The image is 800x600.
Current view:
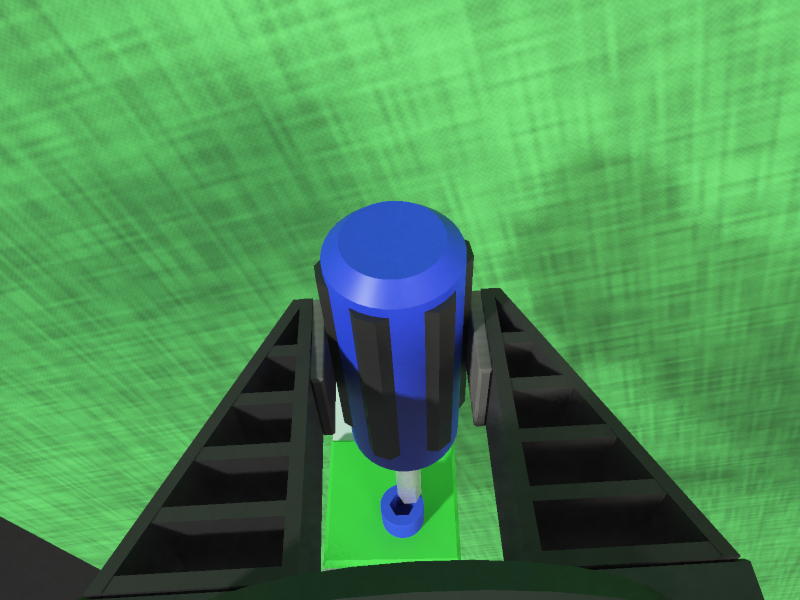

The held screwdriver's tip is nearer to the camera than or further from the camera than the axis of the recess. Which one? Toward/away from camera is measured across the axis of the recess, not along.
Further

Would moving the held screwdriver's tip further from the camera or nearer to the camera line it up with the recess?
Nearer

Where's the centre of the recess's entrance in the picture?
(402, 504)

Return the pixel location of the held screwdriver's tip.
(409, 494)

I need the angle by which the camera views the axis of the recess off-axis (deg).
23

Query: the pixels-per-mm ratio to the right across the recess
4.0

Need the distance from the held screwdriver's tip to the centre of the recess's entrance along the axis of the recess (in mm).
1.6

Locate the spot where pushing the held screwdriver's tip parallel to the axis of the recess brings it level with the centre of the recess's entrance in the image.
(409, 496)

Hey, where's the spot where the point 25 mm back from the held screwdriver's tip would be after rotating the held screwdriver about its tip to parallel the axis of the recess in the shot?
(406, 446)
